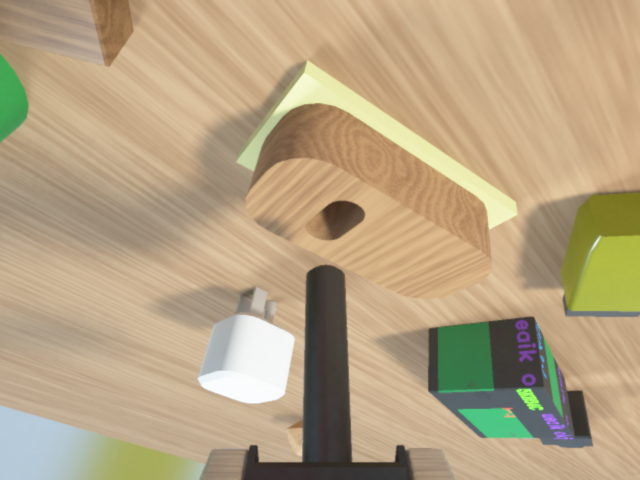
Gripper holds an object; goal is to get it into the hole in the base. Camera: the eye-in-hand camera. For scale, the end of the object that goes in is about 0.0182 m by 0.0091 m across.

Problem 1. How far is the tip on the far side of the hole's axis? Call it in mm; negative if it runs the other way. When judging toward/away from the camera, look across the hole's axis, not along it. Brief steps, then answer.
Tip at (325, 282), hole at (334, 221)
Gap along the axis ≈ 17.7 mm
Pushed straight in, it lands at (334, 224)
Its miss has a component of 2.8 px away from the camera
Scale that way ≈ 2.29 px/mm
Offset = 2.8 / 2.29 = 1.2 mm
Answer: 1.2
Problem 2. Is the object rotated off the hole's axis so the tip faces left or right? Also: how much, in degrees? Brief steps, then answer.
Tip at (325, 282)
30 mm back along its center line: (326, 410)
If it were straight, that would be at (305, 410)
The difference has a component of 20.4 px right
At about 4.93 px/mm, that's 20.4 / 4.93 = 4.1 mm
Its rear end leans asin(4.1 / 30) = 8° that way, so its tip points left
Answer: 8° left
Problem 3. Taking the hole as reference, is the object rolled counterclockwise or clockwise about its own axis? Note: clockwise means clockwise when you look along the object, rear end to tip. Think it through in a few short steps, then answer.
Across its tip, its midline runs from (310, 282) to (339, 282)
Matched to the hole, that would run from (313, 278) to (337, 286)
So it's rolled about 34° counterclockwise
Answer: counterclockwise
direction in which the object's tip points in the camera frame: [0.00, -0.81, 0.59]
